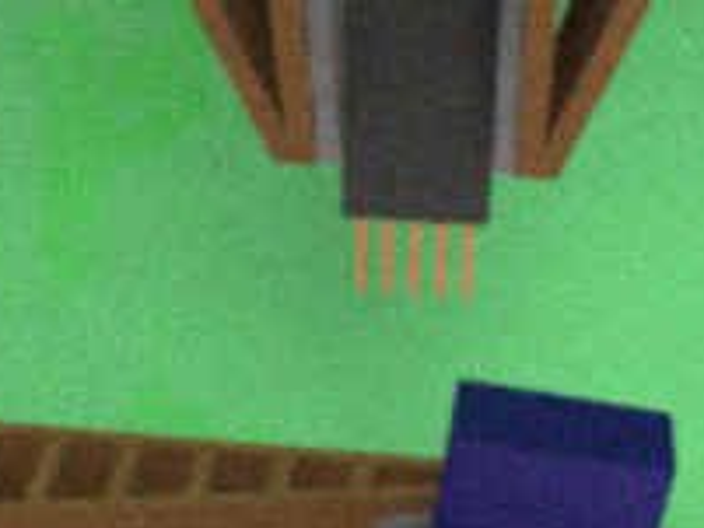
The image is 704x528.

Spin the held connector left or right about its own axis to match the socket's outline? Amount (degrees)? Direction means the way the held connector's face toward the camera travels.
0.0 degrees

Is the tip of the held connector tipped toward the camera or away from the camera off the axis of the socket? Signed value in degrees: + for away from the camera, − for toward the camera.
-0.5

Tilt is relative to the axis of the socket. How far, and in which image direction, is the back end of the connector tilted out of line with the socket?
6.2° to the left

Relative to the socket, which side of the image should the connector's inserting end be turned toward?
Left

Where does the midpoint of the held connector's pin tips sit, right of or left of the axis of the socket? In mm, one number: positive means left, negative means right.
17

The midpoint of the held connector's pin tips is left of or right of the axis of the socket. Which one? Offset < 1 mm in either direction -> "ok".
Left
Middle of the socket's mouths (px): [564, 424]
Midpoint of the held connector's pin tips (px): [413, 293]
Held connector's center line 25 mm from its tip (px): [423, 17]
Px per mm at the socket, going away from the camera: 4.8
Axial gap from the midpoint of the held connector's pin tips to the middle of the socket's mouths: 11 mm
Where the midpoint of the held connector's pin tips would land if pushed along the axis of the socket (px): [398, 394]
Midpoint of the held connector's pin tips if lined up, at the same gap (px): [586, 325]
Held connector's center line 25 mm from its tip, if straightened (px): [453, 22]
